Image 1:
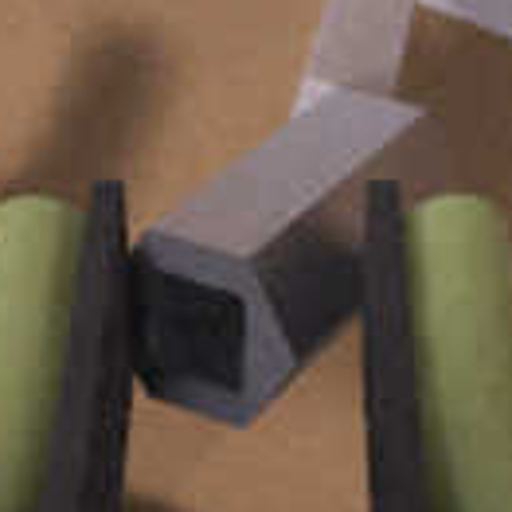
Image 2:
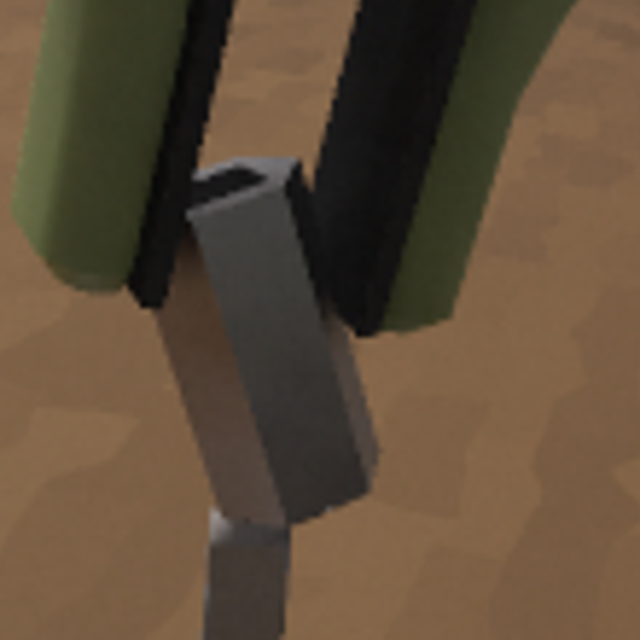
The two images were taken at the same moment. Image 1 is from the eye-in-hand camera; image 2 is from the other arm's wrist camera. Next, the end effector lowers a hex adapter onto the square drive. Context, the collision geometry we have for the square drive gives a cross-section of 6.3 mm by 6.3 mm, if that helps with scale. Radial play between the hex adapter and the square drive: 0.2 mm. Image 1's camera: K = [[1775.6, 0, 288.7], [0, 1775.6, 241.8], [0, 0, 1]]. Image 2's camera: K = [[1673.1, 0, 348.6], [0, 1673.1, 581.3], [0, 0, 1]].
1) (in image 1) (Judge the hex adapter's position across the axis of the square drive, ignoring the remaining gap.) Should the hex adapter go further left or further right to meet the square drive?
left
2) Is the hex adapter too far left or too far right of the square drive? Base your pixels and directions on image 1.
right
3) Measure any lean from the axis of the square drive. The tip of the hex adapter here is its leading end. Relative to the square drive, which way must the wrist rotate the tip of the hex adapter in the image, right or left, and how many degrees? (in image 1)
Left, 20 degrees
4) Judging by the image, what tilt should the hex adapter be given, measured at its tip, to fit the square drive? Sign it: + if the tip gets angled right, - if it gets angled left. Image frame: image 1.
-20°
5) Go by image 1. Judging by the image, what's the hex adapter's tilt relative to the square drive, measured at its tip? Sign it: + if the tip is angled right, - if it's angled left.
20°
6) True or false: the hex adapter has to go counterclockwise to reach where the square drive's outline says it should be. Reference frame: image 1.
False.
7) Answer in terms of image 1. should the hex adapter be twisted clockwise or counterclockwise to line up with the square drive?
clockwise
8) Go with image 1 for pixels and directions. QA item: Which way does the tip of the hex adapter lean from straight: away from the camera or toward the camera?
The tip leans 2° away from the camera.
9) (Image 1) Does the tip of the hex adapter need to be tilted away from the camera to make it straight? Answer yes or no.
no
